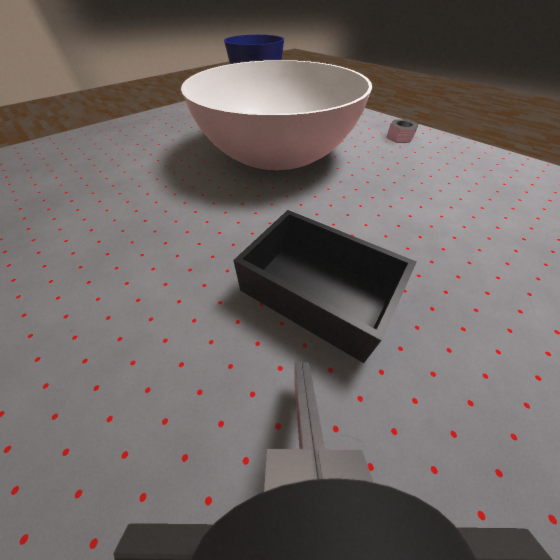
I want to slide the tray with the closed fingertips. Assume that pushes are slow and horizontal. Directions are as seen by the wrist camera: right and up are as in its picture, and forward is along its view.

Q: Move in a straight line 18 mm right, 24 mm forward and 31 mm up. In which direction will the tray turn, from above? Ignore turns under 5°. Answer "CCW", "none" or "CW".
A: CCW

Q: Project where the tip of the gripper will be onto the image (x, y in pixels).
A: (327, 307)

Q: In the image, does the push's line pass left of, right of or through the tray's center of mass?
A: Right of it
